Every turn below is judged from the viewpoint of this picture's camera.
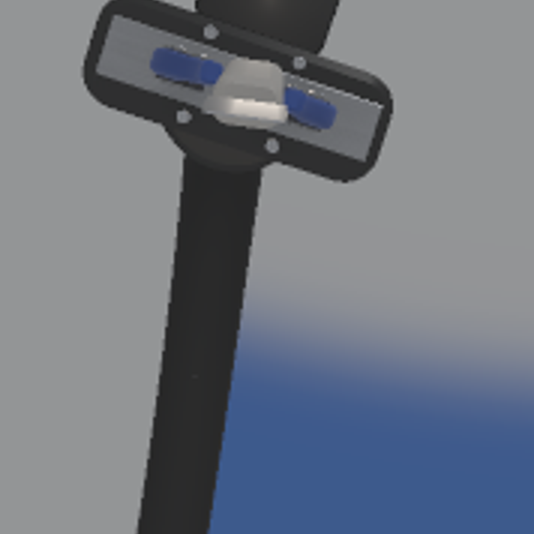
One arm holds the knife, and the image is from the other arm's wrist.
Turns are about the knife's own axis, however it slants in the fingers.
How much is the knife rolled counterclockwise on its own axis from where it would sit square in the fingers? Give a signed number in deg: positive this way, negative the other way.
11
